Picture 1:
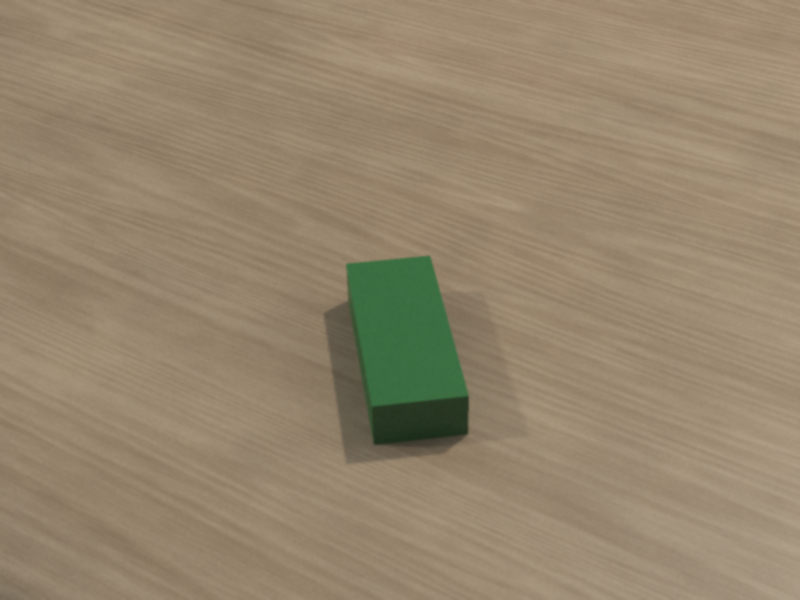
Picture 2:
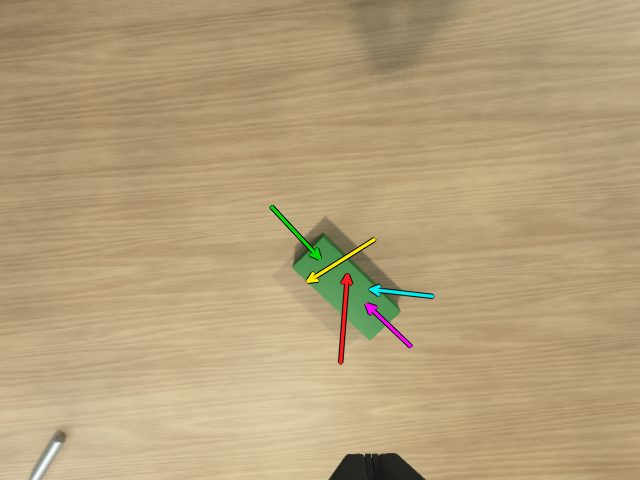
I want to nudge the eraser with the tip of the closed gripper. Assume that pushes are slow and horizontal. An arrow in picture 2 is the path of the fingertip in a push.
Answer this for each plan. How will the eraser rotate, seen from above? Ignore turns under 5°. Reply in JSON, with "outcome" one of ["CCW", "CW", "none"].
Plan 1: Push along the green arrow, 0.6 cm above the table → {"outcome": "none"}
